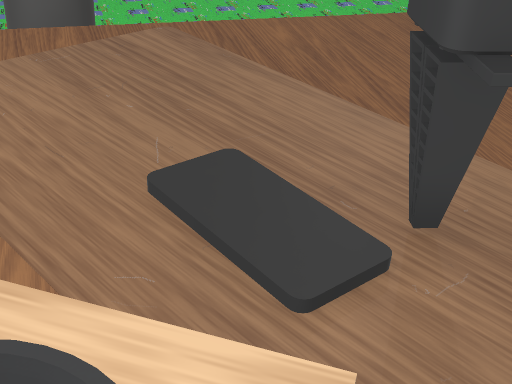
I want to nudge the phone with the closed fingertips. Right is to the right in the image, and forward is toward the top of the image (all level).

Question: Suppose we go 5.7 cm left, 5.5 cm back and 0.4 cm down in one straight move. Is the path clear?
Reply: No
